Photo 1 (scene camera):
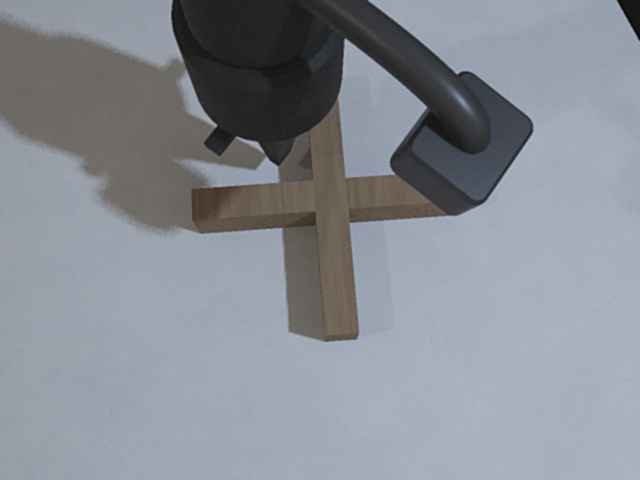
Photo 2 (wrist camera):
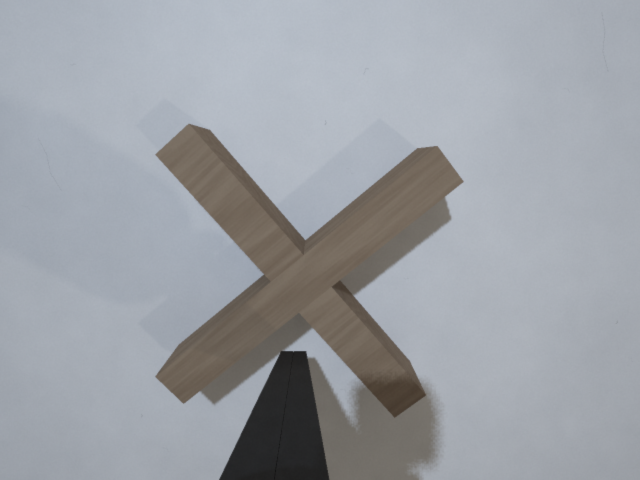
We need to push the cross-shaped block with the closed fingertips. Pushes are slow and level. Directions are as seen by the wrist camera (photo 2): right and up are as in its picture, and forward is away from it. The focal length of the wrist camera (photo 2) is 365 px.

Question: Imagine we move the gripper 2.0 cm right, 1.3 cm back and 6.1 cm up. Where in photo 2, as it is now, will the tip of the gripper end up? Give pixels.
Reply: (336, 229)

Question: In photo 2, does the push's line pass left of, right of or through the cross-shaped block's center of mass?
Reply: Right of it

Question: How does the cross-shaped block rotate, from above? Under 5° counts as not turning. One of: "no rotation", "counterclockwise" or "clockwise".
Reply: counterclockwise

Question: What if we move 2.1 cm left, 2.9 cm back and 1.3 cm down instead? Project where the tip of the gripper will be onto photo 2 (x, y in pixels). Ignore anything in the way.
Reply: (237, 409)

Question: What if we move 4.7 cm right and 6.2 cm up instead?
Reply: (389, 228)

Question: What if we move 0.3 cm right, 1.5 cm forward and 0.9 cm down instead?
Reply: (301, 364)

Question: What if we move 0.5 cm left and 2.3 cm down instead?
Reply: (284, 402)

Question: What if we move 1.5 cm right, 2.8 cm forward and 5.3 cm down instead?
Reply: (324, 434)
